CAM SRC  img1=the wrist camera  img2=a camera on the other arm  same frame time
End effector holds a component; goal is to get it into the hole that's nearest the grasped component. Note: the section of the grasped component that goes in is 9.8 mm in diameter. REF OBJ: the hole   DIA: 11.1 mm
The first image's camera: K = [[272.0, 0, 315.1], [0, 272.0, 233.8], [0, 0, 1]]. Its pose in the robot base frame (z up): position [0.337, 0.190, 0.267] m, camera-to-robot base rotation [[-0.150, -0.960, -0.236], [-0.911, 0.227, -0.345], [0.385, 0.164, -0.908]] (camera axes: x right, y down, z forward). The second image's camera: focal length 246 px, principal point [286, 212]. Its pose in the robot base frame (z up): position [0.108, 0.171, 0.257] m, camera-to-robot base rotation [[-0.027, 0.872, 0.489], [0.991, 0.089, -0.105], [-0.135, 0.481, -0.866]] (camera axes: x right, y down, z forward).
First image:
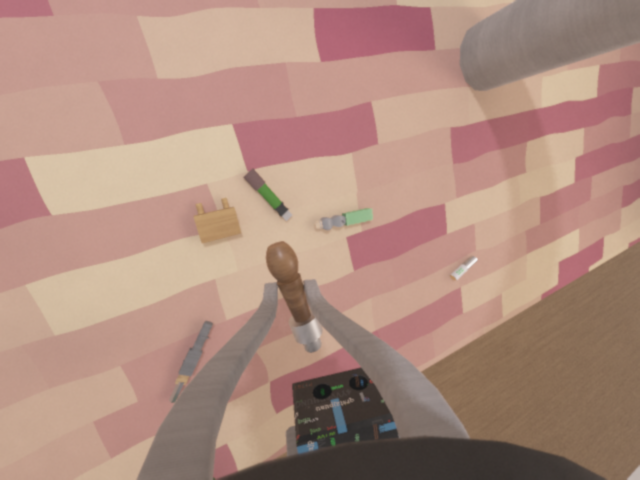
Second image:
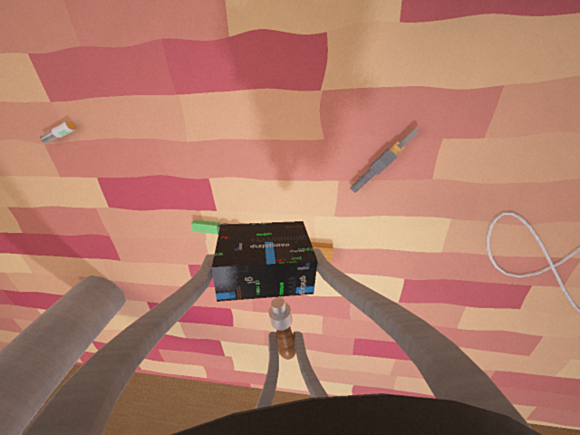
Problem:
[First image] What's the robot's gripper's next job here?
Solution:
Tilt the component's back end 9 deg right, pivoting on its tip. Shift the component 0.5 mm right and 0.9 mm to the far side. Then slide it straight in.

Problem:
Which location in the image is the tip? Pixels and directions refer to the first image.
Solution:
[313, 346]

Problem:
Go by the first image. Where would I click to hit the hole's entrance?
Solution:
[322, 391]

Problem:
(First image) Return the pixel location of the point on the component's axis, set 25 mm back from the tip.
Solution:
[299, 307]

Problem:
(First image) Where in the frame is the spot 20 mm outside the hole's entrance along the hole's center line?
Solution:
[317, 361]

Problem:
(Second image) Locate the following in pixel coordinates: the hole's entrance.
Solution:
[277, 267]

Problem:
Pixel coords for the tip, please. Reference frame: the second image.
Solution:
[277, 302]

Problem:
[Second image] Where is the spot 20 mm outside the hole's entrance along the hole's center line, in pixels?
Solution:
[277, 290]

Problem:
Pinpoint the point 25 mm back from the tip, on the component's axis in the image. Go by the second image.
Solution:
[282, 325]

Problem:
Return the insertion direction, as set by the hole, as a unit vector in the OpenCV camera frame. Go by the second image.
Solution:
[0.03, -0.88, -0.48]

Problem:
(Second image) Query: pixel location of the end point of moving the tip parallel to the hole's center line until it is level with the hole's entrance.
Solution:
[278, 268]

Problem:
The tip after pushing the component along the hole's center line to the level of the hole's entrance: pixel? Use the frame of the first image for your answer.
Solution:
[321, 392]
